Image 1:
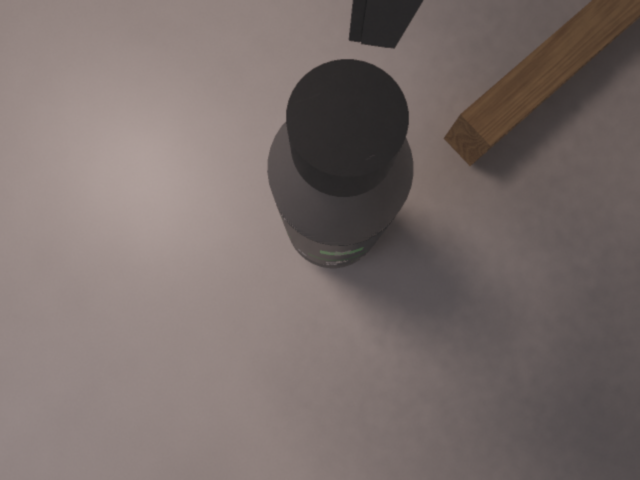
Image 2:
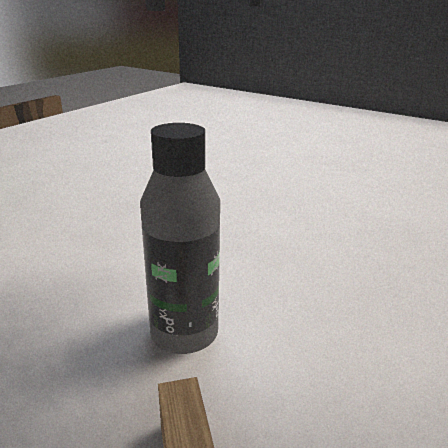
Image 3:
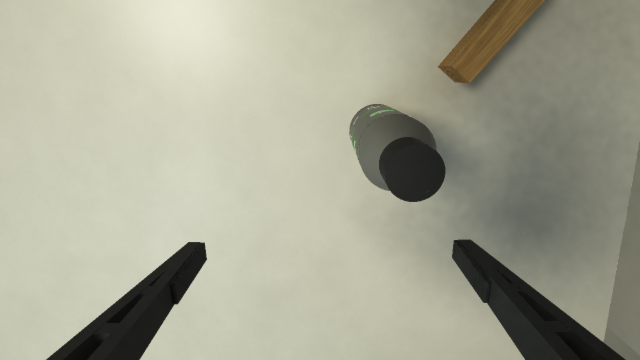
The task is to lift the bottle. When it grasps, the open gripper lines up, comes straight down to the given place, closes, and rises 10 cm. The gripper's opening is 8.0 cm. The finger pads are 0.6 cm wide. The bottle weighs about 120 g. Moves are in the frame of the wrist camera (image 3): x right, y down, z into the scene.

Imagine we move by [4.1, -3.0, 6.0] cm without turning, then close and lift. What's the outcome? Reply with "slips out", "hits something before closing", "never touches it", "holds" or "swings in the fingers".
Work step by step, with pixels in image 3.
Open fingertips: [328, 165] and [489, 163]
Their height above the table: 12.1 cm
Way in: clear.
The fingers overlap it by 1.2 cm from their tips.
Width at the pads: 2.7 cm
Once gripped, the pads press on it head-on.
Weight: about 120 g
Center of mass: [387, 143], 0.2 cm horizontally from the middle of where it's gripped
The pads can hold that.
Answer: holds
